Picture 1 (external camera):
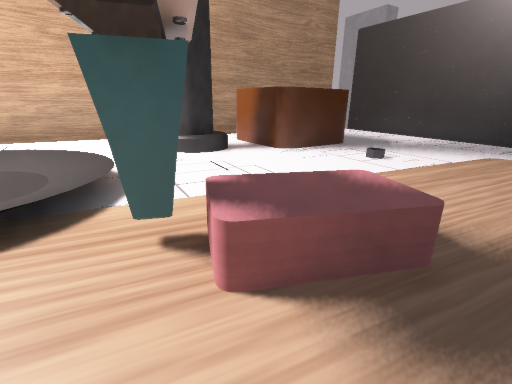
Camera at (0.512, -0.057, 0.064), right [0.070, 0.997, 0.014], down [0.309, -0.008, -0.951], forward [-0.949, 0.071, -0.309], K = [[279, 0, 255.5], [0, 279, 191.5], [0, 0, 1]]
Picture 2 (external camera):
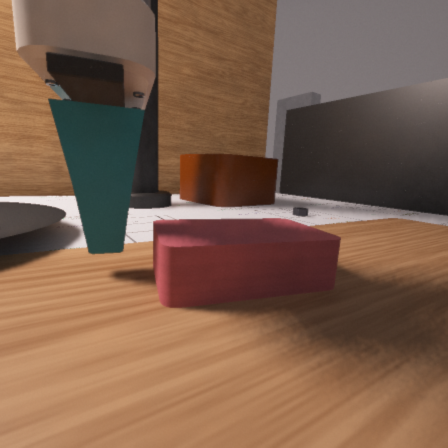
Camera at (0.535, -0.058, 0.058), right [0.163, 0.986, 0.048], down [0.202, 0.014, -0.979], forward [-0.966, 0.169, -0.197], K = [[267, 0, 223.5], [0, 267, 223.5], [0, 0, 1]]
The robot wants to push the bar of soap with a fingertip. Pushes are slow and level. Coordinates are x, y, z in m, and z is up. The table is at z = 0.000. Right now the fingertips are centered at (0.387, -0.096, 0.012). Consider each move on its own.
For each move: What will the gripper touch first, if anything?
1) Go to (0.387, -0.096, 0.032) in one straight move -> Nothing
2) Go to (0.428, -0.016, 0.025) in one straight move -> The bar of soap
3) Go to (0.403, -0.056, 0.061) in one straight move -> Nothing
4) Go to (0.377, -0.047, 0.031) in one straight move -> The bar of soap
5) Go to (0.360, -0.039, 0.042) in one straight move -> The bar of soap
